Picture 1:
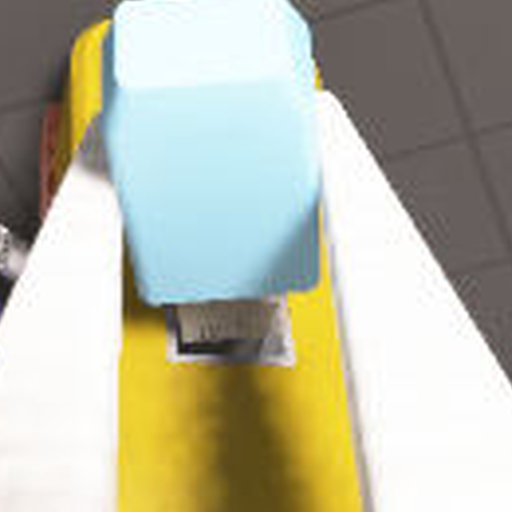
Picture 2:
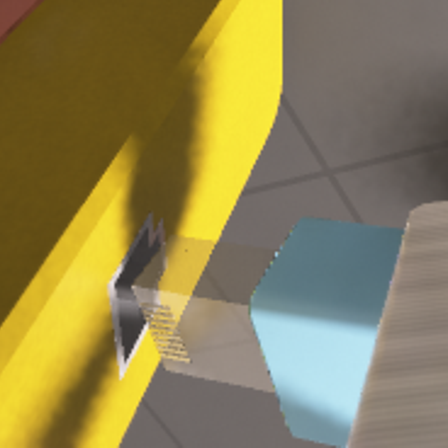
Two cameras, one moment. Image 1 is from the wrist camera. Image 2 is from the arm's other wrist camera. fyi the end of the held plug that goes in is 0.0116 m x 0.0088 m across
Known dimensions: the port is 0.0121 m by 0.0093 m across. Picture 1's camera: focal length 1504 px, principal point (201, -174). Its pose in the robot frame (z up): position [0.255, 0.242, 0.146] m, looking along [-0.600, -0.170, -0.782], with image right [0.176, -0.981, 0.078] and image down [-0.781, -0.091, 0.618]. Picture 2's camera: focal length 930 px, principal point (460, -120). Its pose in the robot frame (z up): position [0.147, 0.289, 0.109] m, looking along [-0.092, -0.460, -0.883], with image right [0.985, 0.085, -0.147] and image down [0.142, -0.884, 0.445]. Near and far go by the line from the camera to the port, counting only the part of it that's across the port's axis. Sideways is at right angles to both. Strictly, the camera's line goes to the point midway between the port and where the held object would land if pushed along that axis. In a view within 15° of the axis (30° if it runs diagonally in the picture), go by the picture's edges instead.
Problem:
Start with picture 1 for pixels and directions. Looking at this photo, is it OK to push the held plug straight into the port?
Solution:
Not yet. Swing the held plug's tail end 10 degrees to the right and 14 degrees further from the camera, pivoting on its tip. Then guide it straight in.
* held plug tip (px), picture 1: (234, 310)
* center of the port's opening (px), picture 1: (228, 326)
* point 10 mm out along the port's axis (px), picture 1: (246, 272)
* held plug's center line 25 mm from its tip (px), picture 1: (221, 201)
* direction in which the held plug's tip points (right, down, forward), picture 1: [0.07, 0.66, 0.74]
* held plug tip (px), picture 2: (166, 301)
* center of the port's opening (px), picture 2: (135, 295)
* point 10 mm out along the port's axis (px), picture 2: (230, 313)
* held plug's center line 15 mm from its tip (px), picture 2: (295, 324)
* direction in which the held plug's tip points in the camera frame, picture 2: [-0.94, 0.01, 0.35]
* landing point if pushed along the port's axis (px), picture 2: (135, 295)
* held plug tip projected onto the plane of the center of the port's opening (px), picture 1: (229, 327)

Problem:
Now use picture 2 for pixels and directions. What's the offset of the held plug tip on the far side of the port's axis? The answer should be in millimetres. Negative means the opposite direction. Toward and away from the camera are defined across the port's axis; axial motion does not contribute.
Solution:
0.0
